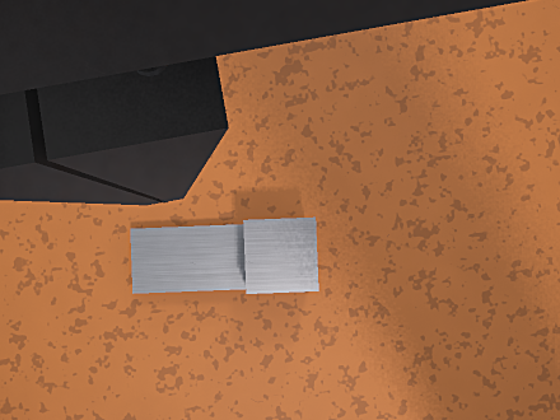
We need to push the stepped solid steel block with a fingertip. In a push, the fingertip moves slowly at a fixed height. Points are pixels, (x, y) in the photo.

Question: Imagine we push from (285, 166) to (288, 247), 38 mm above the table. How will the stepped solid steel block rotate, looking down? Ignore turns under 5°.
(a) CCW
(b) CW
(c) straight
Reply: b

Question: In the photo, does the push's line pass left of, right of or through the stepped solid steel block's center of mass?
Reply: Right of it

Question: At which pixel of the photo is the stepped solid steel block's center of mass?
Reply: (250, 256)
